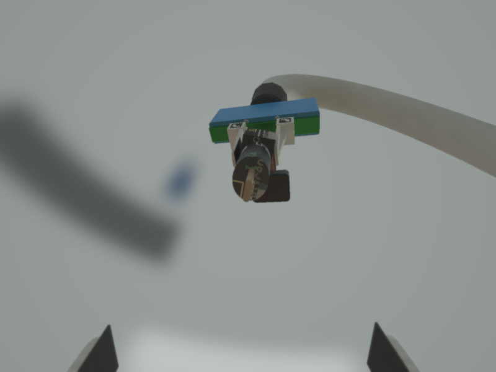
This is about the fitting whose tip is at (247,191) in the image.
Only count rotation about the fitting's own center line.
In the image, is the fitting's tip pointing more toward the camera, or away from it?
toward
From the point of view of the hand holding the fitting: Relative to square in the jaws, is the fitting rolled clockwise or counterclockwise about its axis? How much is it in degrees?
counterclockwise, 17 deg
